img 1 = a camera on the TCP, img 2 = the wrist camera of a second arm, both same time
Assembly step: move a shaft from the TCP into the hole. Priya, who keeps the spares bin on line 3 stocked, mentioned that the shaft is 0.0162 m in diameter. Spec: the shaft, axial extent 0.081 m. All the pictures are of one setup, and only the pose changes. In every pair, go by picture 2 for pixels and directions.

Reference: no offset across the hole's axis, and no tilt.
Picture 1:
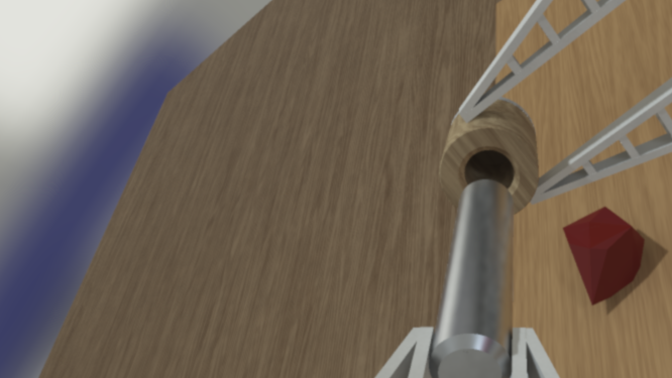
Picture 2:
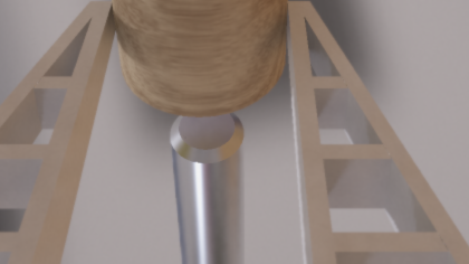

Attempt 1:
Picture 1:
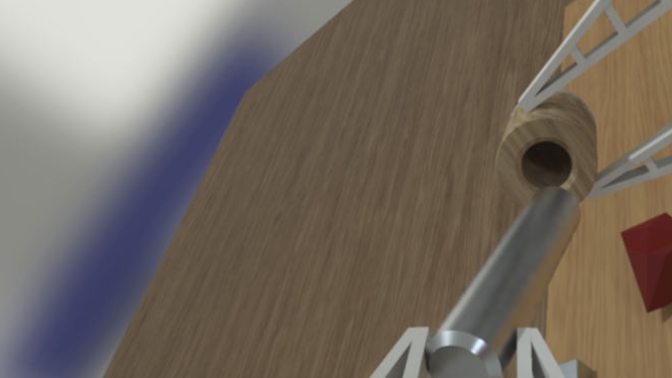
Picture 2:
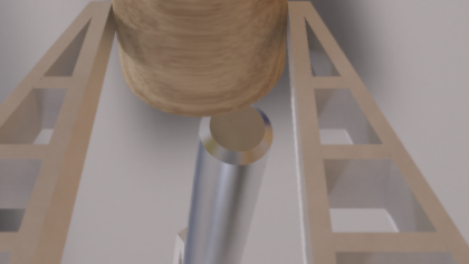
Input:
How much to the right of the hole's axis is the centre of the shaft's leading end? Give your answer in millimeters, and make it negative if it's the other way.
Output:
6.6
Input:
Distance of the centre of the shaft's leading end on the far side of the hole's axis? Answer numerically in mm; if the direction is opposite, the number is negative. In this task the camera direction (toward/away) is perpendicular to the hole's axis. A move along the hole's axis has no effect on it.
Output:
-0.5
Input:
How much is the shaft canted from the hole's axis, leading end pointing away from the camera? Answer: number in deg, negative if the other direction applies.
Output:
-9
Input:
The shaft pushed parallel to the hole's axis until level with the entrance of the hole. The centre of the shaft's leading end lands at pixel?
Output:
(236, 56)

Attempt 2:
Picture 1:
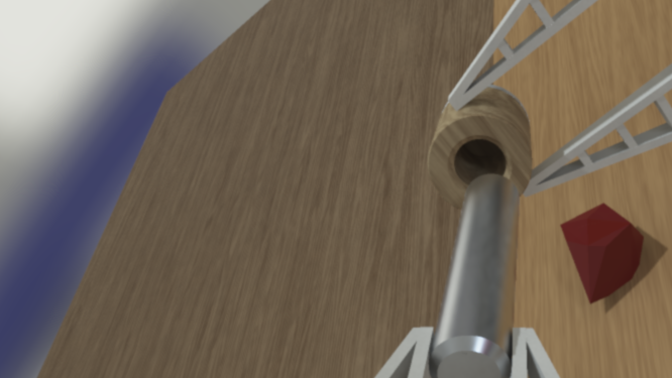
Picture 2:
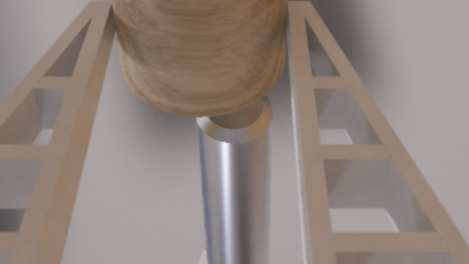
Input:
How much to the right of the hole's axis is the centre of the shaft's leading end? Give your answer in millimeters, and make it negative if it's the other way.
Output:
6.0
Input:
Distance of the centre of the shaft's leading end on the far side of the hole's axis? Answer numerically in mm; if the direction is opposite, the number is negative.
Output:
-1.2
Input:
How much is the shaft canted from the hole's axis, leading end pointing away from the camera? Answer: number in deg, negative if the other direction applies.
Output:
-2
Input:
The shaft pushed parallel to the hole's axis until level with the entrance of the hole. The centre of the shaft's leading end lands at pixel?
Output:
(233, 58)

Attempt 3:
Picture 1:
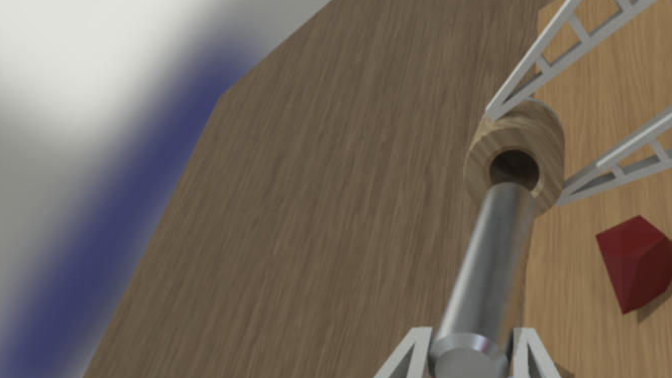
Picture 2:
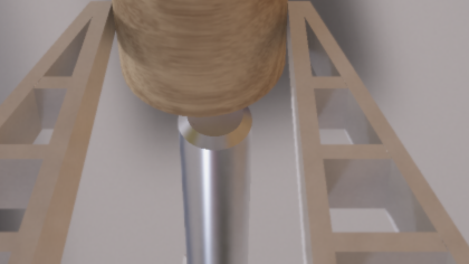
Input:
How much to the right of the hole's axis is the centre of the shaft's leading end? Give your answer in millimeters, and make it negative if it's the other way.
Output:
1.9
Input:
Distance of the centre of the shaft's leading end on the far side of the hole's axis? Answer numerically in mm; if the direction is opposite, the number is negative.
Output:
1.2
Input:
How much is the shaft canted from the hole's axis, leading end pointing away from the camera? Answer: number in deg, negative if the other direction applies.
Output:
-1
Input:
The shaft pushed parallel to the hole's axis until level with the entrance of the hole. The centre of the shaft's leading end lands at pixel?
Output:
(212, 51)

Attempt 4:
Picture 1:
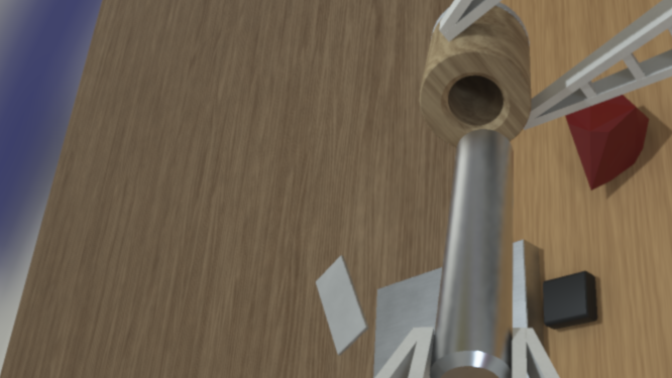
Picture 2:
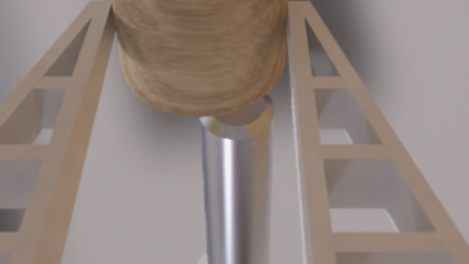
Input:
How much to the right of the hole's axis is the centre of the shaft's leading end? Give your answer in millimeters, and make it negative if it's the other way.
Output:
6.6
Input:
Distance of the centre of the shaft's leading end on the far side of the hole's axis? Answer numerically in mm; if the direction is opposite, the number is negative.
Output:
0.7
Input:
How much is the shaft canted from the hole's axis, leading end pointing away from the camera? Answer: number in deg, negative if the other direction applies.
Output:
0
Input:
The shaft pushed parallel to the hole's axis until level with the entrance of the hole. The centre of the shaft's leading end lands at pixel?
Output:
(236, 52)
